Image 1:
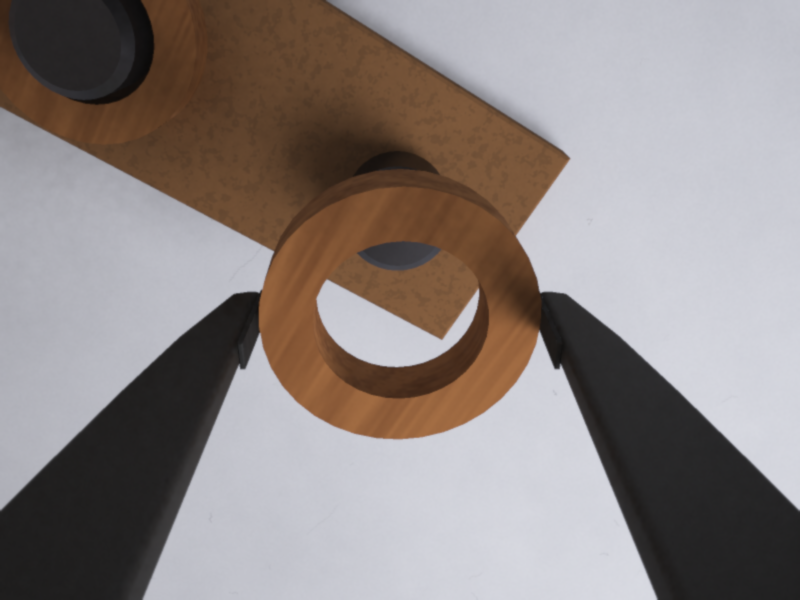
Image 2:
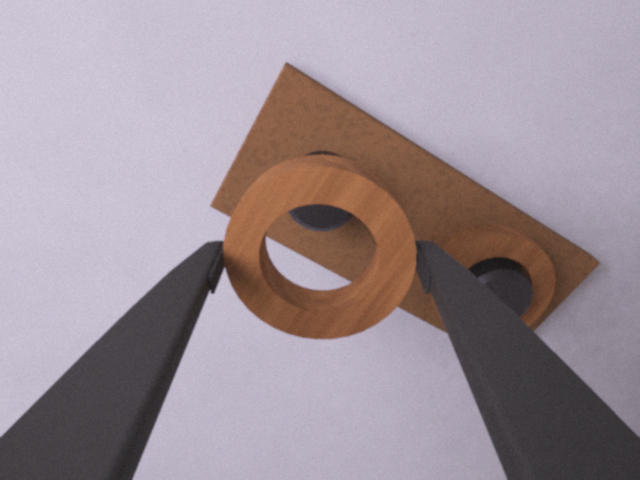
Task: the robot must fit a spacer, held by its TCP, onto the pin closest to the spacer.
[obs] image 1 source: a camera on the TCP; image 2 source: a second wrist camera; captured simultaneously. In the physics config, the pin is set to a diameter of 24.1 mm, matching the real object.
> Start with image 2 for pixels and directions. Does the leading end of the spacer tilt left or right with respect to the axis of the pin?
right
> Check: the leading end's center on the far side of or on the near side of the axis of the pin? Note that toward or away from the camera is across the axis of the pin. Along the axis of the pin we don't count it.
near side
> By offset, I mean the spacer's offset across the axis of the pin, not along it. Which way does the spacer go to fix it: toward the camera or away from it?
Away from the camera, 1 mm.
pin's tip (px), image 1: (397, 223)
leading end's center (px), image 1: (398, 296)
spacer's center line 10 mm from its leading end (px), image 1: (401, 323)
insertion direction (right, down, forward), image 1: [-0.01, -0.43, 0.90]
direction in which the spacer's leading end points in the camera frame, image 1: [-0.05, -0.43, 0.90]
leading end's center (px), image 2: (321, 242)
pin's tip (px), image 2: (321, 199)
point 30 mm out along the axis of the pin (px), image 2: (320, 238)
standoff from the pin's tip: 35 mm
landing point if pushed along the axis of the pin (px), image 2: (322, 196)
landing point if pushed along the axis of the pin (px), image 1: (396, 228)
